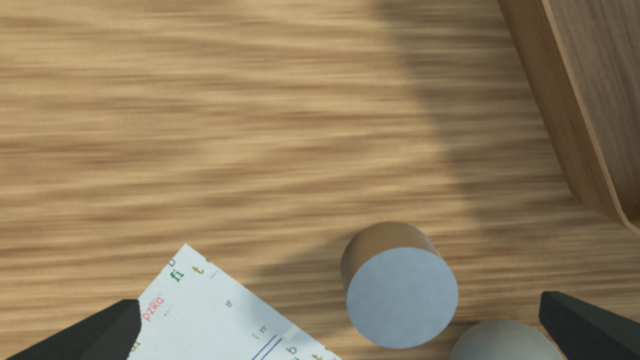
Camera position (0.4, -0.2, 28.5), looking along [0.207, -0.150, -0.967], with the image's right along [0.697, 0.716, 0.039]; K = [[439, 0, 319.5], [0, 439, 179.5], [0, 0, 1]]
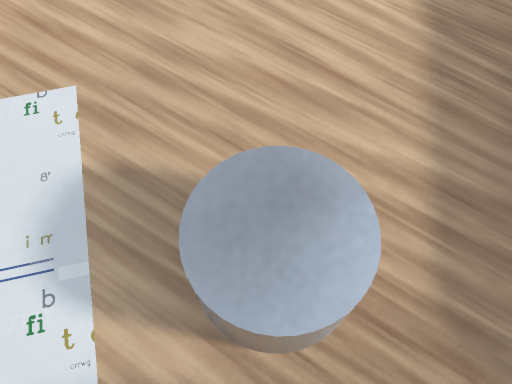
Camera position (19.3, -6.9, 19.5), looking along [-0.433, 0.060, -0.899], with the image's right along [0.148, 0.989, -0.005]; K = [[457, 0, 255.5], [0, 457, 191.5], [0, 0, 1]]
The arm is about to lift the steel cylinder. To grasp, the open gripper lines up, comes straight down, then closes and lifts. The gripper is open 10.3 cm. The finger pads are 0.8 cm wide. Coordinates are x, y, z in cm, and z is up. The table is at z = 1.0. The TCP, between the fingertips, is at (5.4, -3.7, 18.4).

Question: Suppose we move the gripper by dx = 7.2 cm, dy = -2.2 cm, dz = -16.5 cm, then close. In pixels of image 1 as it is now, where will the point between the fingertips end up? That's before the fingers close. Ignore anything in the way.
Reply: (372, 264)

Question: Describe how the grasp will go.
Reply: It's held firmly, and lifts cleanly.

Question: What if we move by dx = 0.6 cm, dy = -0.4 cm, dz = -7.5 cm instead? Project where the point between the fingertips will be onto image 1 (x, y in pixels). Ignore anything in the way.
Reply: (330, 229)

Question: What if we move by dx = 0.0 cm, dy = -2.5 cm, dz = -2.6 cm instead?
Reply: (279, 314)
